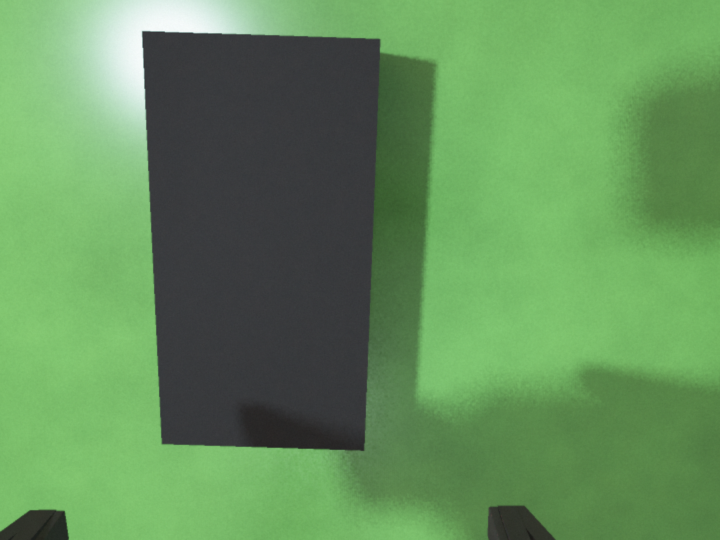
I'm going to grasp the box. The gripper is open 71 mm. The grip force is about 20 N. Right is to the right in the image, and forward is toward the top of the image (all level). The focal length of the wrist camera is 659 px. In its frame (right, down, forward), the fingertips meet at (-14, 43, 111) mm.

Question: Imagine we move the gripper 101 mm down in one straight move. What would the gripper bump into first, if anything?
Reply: The box
